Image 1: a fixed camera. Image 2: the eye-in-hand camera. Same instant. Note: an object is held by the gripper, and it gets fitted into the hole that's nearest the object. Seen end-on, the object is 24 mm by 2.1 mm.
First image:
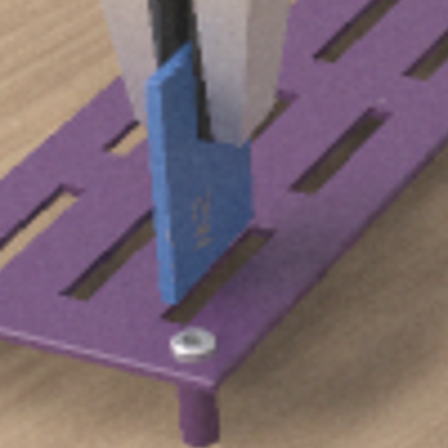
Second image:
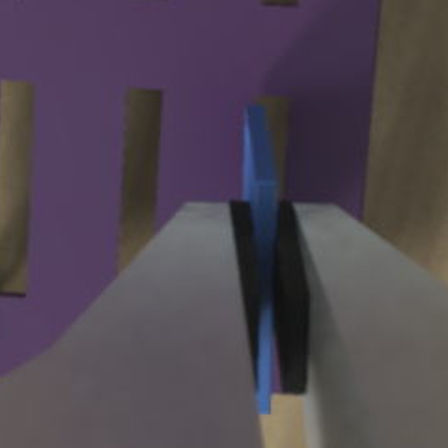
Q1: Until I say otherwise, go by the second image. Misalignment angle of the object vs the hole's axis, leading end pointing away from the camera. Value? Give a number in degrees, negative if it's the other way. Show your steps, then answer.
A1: If it were straight, the object would be seen about 17° from end-on
It's seen about 17° from end-on
Its tail end leans 17 - 17 = 0°
Answer: 0
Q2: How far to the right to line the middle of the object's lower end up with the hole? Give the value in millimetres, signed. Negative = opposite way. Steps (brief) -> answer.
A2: Leading end at x=252, y=205, hole at x=264, y=205
Gap along the axis ≈ 1.6 mm
Pushed straight in, it lands at x=251, y=201
Its miss has a component of 12.7 px to the left
Scale that way ≈ 8.61 px/mm
Offset = 12.7 / 8.61 = 1.5 mm
Answer: 1.5
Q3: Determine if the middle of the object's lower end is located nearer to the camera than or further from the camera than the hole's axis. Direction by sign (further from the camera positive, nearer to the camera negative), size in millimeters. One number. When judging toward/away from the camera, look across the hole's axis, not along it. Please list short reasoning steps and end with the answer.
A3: The second image: leading end at x=252, y=205, hole at x=264, y=205
The first image: leading end at x=208, y=260, hole at x=218, y=274
Let g be the gap along the axis, d the offset away from the second image's camera, and s the offset to the right in the second image
s ≈ -1.5 mm
In the second image it looks -0.2 mm out along the axis: 0.29 g + 0.96 d + 0.01 s = -0.2
In the first image it looks 1.9 mm out along the axis: 0.86 g - 0.48 d - 0.16 s = 1.9
Solving: g = 1.6 mm, d = -0.7 mm
Answer: -0.7
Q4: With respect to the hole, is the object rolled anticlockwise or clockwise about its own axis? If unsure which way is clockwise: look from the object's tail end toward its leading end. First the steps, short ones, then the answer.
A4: Across its leading end, its midline runs from x=242, y=205 to x=261, y=205
Matched to the hole, that would run from x=242, y=205 to x=261, y=206
So it's rolled about 2° anticlockwise
Answer: Anticlockwise
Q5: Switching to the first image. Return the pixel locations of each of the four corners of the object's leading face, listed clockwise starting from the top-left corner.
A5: x=240, y=216, x=254, y=218, x=175, y=306, x=161, y=303
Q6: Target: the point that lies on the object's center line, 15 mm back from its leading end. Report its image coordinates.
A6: x=202, y=159
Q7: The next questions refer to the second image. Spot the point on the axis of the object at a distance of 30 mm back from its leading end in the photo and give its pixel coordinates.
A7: x=262, y=293
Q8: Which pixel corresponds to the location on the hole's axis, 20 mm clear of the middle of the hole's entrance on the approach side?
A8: x=272, y=260
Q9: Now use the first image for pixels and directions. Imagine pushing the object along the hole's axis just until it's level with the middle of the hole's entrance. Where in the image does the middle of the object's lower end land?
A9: x=209, y=270
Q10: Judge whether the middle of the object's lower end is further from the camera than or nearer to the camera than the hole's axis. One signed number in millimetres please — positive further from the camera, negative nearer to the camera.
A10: 1.1
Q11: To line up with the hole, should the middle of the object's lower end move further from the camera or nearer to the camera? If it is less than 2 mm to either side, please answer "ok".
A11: ok
